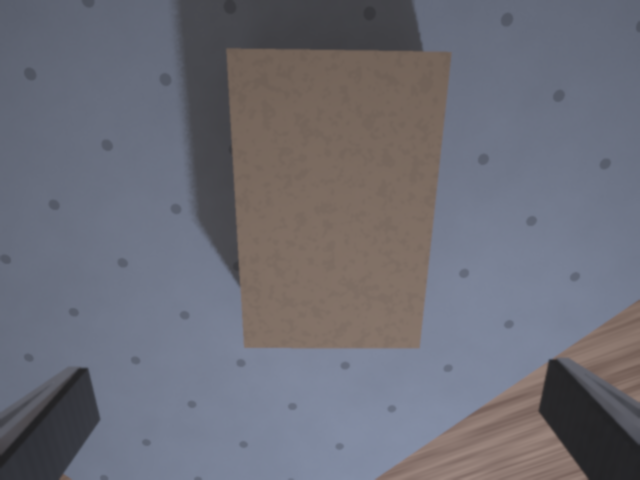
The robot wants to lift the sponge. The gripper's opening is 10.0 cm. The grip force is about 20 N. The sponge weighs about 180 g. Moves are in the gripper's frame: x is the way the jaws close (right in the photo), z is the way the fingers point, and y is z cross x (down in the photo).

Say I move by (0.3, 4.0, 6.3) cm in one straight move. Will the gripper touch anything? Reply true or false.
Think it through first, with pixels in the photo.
Path of the gripper's tip: (319, 389) to (326, 364)
Height above the table: 9.0 cm to 2.7 cm
Nothing is in the way.
Answer: false

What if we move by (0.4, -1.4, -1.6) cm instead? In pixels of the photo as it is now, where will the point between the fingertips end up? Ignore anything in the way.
(340, 385)

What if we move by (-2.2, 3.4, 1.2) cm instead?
(244, 460)

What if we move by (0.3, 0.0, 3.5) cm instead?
(328, 312)

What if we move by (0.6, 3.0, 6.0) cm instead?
(335, 348)

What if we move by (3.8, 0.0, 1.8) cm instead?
(462, 341)
